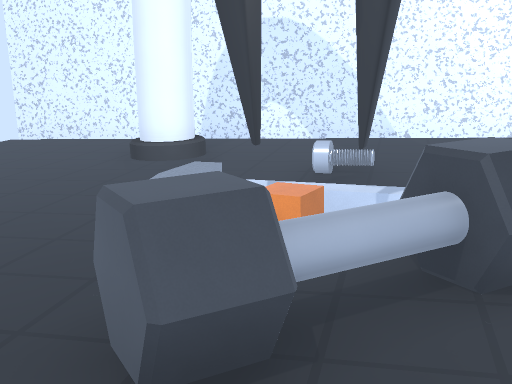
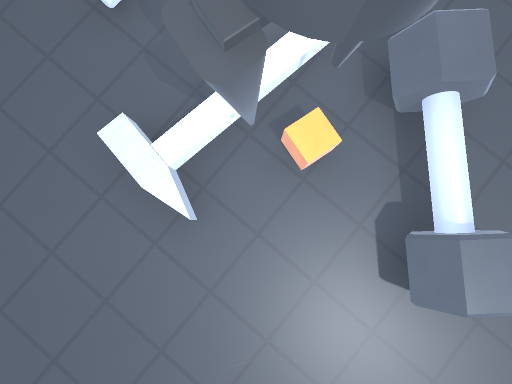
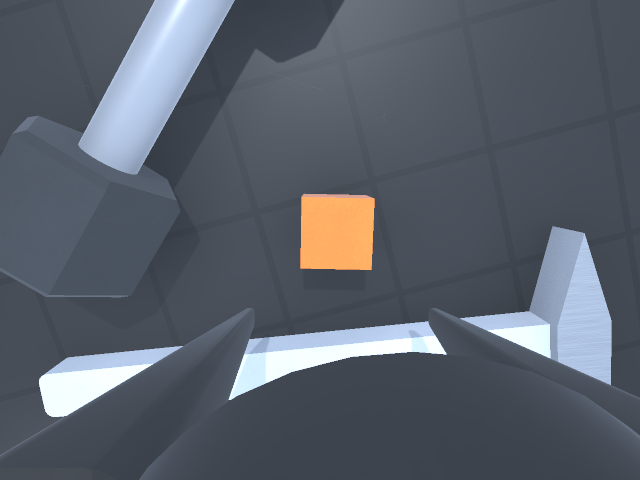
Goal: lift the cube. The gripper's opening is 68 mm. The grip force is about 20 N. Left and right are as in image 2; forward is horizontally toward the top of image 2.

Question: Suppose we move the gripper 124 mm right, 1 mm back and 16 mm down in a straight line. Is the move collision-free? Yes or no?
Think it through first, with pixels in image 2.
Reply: Path of the gripper's tip: (292, 92) to (457, 102)
Height above the table: 51 mm to 35 mm
After 55 mm, a finger hits the dumbbell at (413, 71).
Answer: No
